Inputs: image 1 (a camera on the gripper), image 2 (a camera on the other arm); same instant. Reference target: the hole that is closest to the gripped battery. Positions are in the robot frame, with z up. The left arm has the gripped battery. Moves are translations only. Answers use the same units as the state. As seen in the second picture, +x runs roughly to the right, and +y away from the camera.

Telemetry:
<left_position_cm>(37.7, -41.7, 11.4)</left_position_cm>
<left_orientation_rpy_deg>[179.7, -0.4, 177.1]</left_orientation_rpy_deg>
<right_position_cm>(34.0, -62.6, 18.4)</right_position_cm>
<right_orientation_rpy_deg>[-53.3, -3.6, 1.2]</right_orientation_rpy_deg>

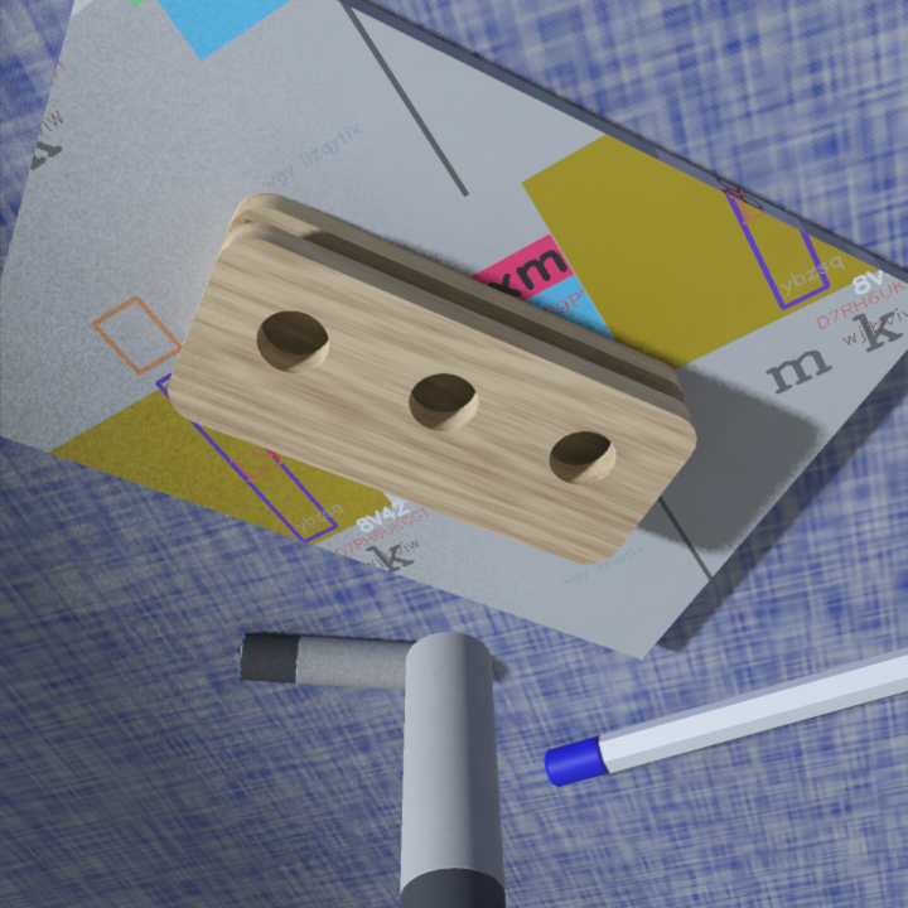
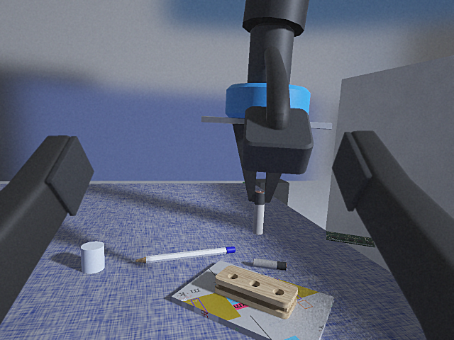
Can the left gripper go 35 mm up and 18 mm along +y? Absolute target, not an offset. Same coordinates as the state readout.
(37.7, -39.9, 14.9)
